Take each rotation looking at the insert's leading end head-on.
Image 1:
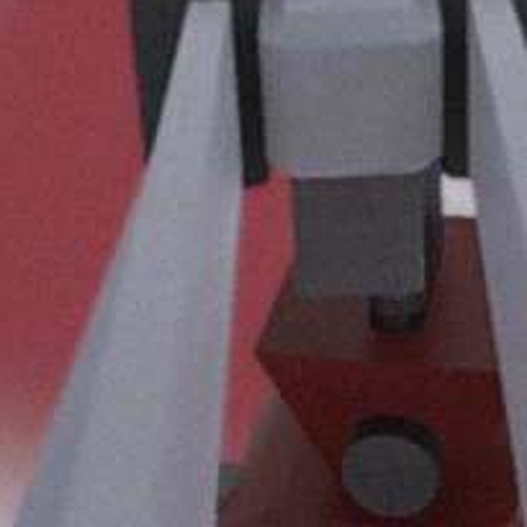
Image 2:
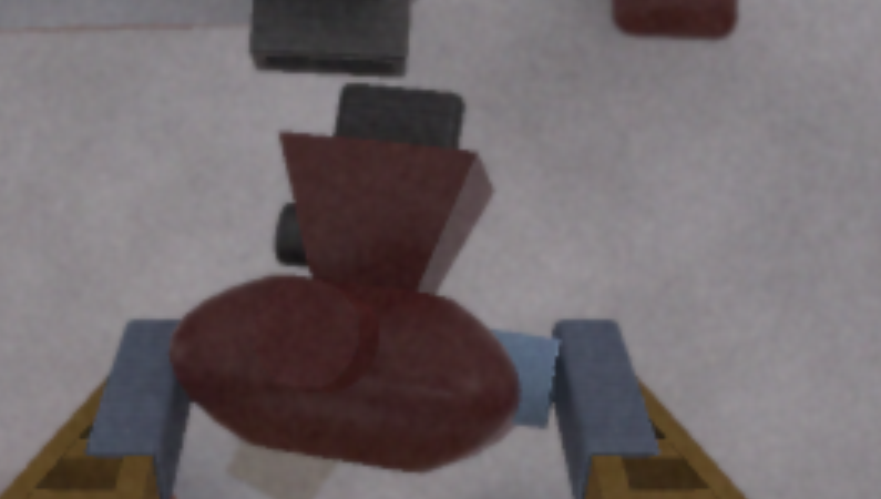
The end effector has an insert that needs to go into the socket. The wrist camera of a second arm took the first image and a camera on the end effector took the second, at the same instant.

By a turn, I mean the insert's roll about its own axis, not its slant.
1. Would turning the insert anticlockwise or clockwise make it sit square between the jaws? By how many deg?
12 degrees anticlockwise

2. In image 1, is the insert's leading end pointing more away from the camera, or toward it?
Toward
